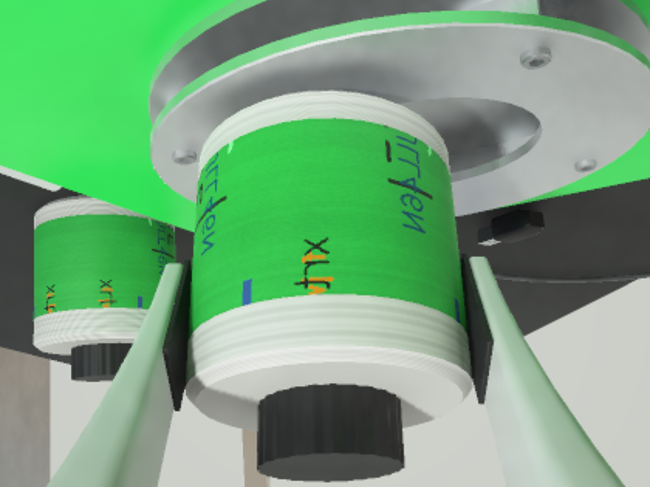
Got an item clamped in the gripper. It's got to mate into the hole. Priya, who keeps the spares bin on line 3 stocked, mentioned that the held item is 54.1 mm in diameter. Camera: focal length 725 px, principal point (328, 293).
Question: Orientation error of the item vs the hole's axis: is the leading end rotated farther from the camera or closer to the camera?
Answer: Farther

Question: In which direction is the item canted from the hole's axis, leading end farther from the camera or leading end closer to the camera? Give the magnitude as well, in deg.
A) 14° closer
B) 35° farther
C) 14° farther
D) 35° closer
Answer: C

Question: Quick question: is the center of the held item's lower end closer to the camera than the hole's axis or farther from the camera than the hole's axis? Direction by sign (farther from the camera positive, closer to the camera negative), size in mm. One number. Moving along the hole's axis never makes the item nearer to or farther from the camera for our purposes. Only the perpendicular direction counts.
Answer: -16.6

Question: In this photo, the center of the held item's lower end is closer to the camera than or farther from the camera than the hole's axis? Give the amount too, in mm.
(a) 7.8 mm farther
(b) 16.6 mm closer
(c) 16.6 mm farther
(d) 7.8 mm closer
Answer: b

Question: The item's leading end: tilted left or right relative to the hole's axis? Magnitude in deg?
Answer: Right, 1°

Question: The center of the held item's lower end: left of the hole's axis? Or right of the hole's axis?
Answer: Left

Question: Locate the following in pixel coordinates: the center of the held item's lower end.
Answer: (324, 165)

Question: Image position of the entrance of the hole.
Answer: (423, 149)

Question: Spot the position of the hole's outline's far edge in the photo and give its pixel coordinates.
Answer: (420, 186)

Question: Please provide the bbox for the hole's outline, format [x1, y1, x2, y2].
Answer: [310, 97, 541, 188]

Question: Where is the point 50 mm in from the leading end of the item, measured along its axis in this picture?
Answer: (328, 383)

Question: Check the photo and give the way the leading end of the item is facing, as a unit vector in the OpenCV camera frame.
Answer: [-0.02, -0.91, 0.41]

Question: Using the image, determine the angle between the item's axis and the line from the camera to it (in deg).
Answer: 56°

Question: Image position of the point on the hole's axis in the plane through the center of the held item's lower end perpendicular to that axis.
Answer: (426, 180)

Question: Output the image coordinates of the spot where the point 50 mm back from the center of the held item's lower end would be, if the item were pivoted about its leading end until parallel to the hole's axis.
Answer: (340, 393)

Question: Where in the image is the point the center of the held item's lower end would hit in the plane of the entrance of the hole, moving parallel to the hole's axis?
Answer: (321, 132)
